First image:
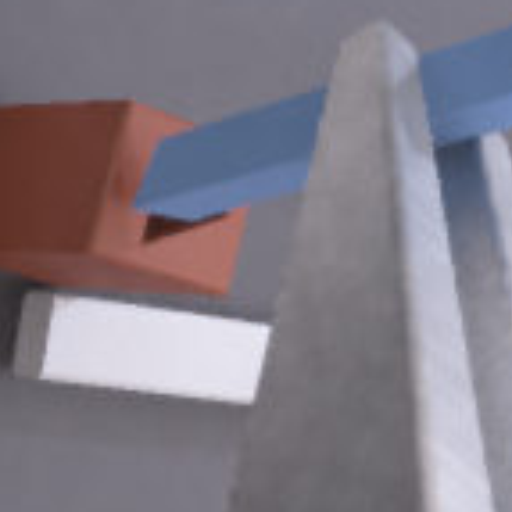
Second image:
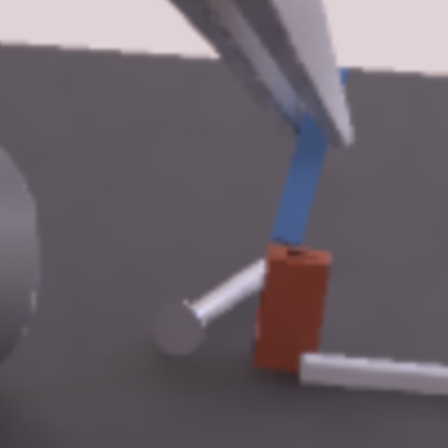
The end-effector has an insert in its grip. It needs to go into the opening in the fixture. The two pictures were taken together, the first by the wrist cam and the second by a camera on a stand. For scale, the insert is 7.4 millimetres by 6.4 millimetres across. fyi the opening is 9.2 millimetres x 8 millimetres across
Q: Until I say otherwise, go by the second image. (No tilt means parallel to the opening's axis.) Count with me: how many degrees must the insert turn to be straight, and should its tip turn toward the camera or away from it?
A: 16.2 degrees, away from the camera.
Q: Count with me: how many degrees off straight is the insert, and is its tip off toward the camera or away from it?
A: 16.2 degrees, toward the camera.
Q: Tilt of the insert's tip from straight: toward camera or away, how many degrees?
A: Toward, 16.2°
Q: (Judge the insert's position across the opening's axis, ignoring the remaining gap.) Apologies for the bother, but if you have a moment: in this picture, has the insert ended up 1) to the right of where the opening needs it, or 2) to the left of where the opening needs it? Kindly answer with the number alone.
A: 2
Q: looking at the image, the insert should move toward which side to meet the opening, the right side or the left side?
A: the right side
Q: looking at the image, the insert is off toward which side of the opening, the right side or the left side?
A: the left side
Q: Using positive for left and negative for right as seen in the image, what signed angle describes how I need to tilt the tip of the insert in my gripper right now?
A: -7.6°
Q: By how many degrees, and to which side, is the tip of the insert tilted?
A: 7.6° to the left
